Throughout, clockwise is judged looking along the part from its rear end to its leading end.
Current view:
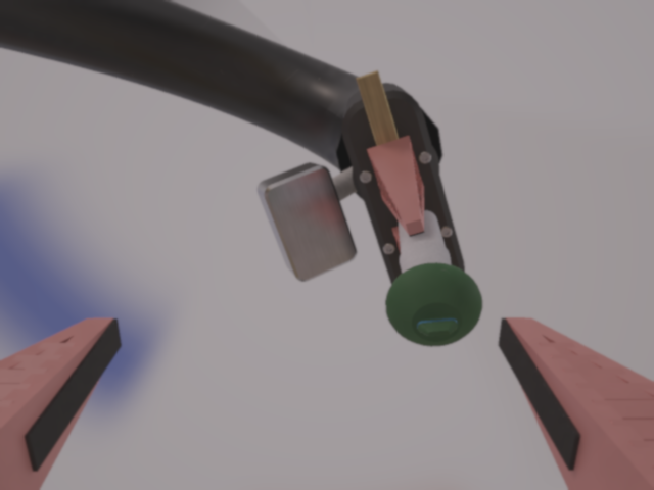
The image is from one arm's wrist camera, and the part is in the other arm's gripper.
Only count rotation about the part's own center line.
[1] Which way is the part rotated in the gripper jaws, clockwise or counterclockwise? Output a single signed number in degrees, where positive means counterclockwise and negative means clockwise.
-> 10.4
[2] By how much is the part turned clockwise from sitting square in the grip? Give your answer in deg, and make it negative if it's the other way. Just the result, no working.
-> -10.4
